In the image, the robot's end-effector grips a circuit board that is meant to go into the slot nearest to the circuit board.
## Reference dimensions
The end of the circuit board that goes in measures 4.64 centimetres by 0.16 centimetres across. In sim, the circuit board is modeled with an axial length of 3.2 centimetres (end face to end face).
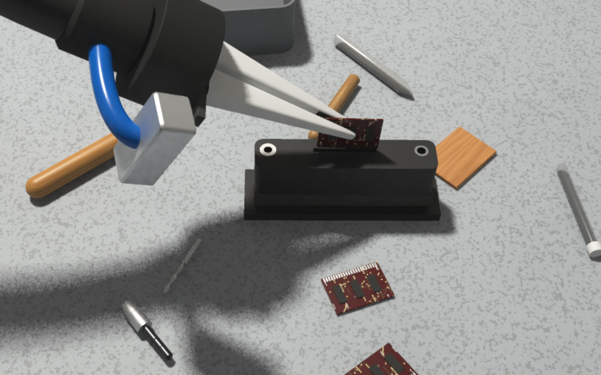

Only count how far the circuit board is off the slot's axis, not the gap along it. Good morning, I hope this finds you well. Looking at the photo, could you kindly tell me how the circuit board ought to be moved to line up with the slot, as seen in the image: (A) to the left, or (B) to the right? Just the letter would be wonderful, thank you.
A
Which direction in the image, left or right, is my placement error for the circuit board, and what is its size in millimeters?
Right, 1.3 mm
